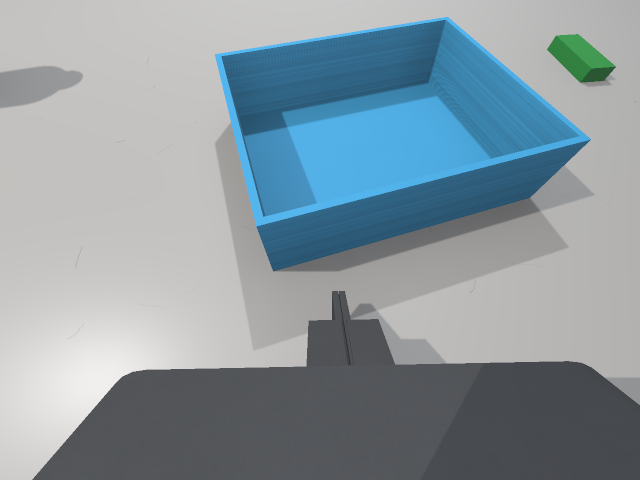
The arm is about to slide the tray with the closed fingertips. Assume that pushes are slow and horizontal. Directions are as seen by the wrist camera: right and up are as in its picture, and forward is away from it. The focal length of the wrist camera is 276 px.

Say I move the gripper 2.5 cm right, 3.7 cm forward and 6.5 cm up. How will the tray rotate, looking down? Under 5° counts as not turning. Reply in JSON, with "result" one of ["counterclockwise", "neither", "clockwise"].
{"result": "neither"}

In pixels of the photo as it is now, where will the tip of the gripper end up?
(373, 193)
